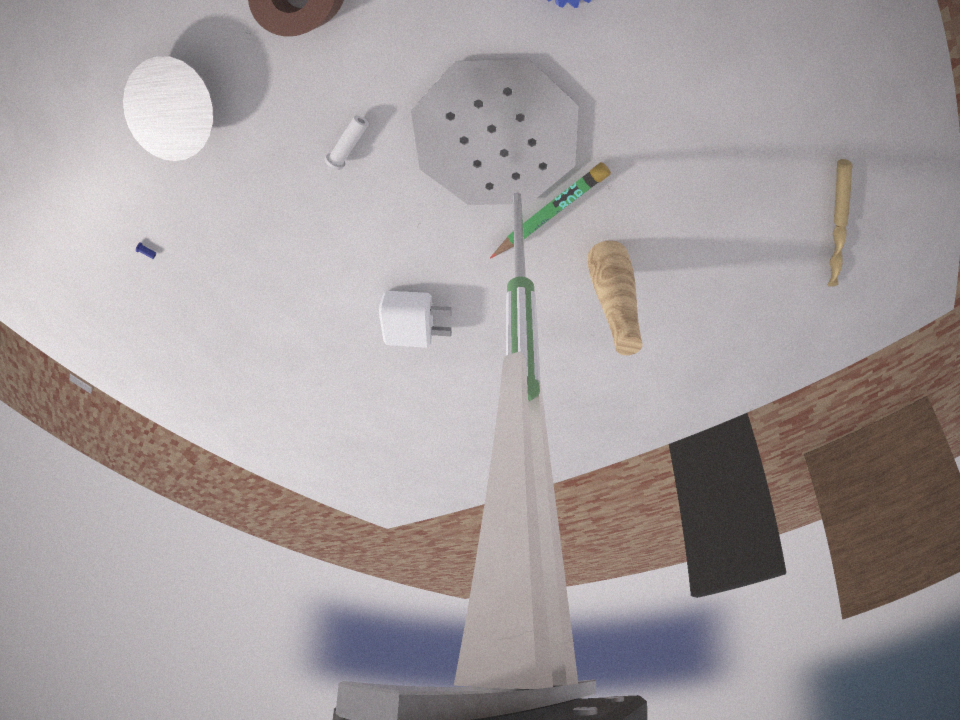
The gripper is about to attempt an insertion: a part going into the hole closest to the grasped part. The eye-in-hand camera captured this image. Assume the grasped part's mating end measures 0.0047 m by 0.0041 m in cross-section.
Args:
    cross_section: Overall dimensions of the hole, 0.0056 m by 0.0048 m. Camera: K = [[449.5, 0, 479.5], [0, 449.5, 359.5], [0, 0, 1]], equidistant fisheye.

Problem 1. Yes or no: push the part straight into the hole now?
Yes. It's lined up and straight, so push it straight in.
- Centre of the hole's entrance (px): [516, 176]
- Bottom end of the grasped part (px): [517, 195]
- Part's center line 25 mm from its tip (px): [518, 219]
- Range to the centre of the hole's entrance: 27.4 cm
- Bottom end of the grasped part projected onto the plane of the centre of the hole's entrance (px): [516, 176]
